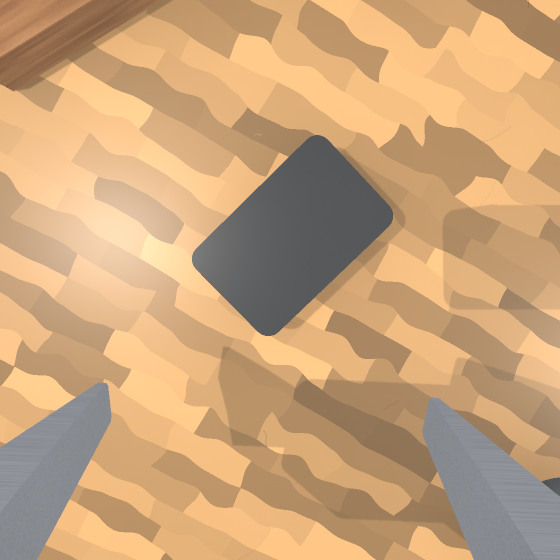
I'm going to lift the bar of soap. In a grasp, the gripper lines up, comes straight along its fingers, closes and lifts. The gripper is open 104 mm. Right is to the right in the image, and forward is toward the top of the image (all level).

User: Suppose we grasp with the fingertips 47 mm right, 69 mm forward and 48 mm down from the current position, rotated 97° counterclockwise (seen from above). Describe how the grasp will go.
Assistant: It slips out as the fingers close.
